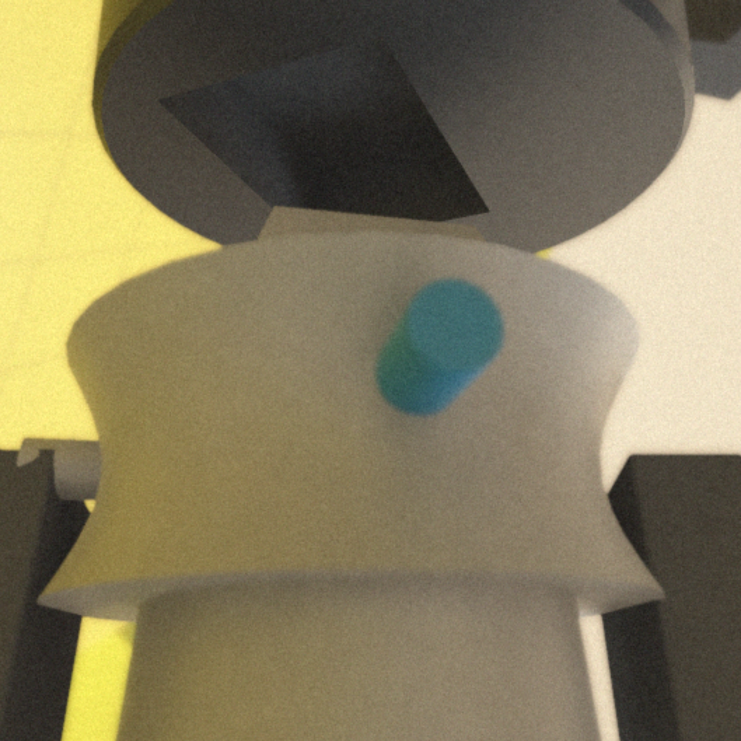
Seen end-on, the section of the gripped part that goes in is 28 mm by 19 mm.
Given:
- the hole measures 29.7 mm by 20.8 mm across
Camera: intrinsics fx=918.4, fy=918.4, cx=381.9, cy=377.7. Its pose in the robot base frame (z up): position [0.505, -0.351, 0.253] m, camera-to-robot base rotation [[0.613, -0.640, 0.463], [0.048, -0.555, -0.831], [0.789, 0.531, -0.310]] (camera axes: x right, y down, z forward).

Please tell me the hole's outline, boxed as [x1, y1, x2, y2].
[156, 36, 490, 247]
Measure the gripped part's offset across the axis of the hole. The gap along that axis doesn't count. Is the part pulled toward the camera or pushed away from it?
pushed
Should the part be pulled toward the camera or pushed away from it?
pulled
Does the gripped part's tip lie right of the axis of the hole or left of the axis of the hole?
right
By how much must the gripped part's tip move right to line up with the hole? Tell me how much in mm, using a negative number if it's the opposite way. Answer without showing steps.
-0.9
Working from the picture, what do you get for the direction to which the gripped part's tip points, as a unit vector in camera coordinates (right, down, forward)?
[-0.01, -0.95, 0.32]
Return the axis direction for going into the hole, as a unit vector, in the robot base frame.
[0.75, 0.26, -0.60]
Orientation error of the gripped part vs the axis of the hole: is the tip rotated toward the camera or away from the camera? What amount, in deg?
toward, 0.3°
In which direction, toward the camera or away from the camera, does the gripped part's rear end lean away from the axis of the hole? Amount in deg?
away, 0.3°
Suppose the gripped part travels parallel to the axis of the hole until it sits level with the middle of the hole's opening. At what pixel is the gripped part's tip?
(350, 173)
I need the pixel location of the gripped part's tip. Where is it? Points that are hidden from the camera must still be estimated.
(350, 277)
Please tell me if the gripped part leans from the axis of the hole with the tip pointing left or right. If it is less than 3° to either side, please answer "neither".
neither
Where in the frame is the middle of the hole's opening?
(341, 161)
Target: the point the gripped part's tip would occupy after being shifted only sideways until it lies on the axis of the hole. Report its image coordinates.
(339, 268)
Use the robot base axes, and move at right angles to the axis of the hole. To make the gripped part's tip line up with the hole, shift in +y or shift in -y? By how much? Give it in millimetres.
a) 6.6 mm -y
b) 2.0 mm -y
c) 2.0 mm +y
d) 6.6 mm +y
c
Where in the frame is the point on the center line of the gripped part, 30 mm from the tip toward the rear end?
(347, 608)
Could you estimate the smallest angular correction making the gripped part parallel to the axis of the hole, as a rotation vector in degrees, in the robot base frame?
[0, 0, 0]
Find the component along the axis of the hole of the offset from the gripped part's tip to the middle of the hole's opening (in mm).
11.1 mm
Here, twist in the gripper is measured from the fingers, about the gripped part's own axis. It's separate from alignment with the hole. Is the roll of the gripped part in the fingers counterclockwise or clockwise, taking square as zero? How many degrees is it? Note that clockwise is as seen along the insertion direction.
clockwise, 9.8°
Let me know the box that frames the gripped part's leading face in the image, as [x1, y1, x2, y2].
[250, 205, 474, 330]
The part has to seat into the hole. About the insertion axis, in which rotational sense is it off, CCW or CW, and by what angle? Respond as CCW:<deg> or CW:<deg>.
CW:34.6
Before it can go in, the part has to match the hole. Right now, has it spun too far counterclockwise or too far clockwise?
clockwise
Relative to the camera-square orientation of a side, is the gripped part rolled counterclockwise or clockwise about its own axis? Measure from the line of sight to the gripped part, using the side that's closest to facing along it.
clockwise
